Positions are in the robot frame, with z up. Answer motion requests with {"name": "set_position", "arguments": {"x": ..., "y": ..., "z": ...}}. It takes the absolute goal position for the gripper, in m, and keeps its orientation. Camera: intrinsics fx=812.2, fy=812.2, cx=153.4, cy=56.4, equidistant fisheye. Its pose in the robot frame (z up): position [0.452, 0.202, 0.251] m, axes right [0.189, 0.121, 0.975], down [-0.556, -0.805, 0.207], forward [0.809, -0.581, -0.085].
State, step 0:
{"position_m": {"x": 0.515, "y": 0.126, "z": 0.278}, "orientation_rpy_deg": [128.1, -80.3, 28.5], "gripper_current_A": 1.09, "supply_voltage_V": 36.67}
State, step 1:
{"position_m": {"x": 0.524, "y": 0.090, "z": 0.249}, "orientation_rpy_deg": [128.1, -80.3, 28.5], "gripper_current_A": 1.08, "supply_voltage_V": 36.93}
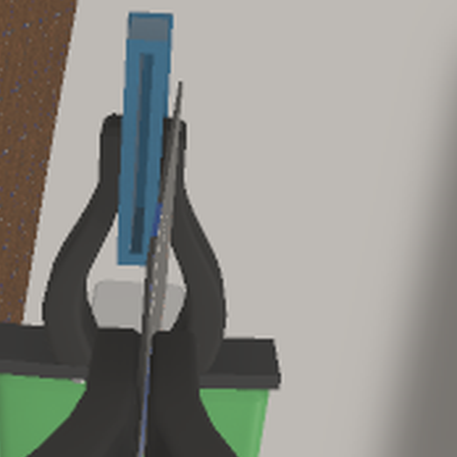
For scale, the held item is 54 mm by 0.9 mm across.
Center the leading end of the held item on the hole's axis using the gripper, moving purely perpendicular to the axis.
{"name": "set_position", "arguments": {"x": 0.523, "y": 0.089, "z": 0.241}}
